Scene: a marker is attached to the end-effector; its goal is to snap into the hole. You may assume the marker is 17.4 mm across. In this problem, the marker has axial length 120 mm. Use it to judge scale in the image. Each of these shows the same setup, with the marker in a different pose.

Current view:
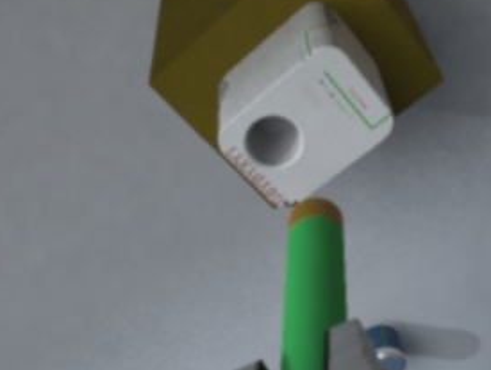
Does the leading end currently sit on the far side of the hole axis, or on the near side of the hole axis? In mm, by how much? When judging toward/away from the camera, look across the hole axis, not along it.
15.2 mm to the far side
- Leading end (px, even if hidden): [315, 220]
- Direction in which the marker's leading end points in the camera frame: [0.02, -0.66, 0.75]

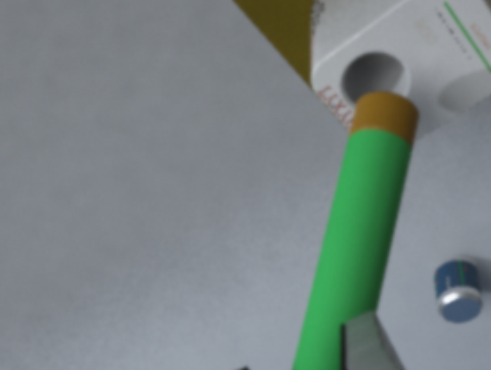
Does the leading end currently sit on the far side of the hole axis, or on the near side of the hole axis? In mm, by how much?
1.0 mm to the near side
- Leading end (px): [388, 108]
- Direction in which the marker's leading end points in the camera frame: [0.23, -0.94, 0.24]

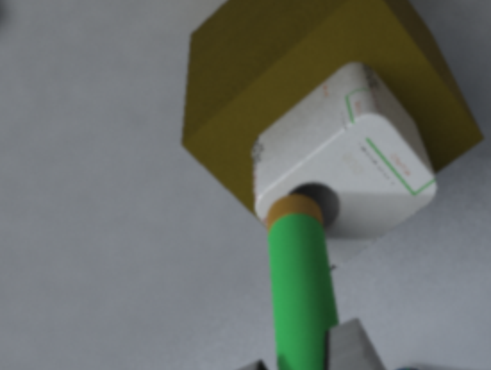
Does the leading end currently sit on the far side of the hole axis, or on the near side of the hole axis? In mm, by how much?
0.8 mm to the far side
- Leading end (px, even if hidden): [293, 216]
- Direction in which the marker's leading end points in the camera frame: [-0.06, -0.68, 0.73]

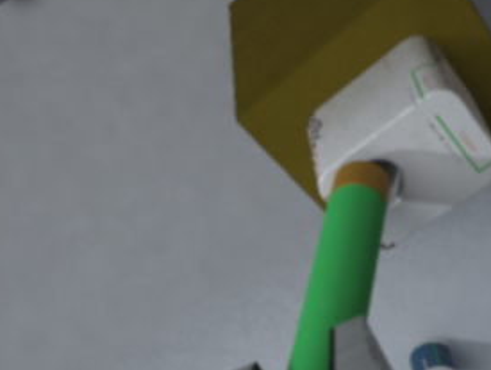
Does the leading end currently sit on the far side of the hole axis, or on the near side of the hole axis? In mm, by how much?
6.8 mm to the near side
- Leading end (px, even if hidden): [362, 182]
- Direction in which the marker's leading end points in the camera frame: [0.18, -0.78, 0.60]

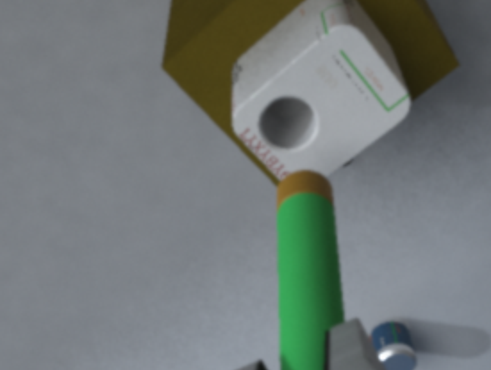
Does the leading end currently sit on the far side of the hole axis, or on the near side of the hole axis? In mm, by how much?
9.8 mm to the far side
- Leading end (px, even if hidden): [304, 191]
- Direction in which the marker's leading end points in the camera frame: [-0.03, -0.76, 0.65]

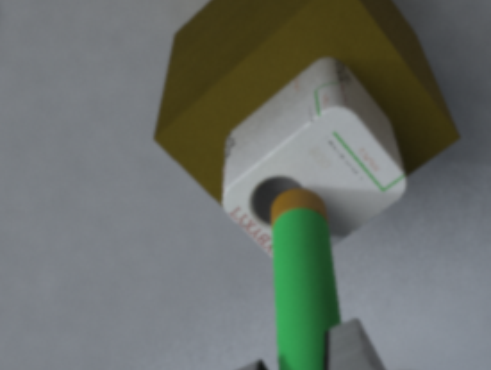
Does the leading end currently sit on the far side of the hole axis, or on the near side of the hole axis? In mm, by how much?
2.6 mm to the far side
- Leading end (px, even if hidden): [298, 210]
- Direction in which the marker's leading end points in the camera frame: [-0.05, -0.70, 0.72]

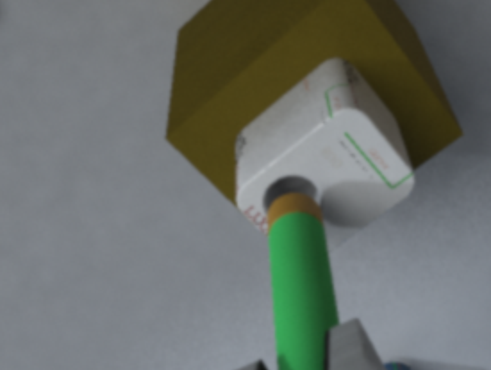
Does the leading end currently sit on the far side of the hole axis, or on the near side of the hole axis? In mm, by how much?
0.0 mm
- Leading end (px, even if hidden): [294, 215]
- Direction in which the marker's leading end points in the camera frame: [-0.06, -0.68, 0.73]

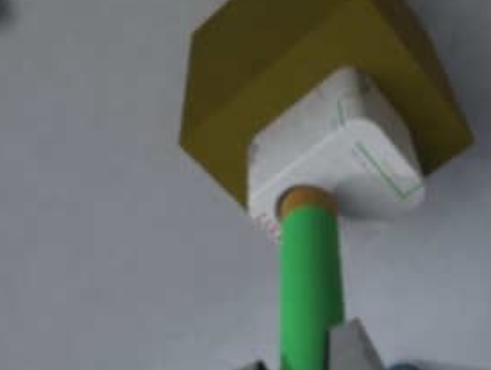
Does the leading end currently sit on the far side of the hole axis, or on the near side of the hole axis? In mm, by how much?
5.6 mm to the near side
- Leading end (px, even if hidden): [309, 208]
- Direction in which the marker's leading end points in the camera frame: [-0.01, -0.70, 0.71]
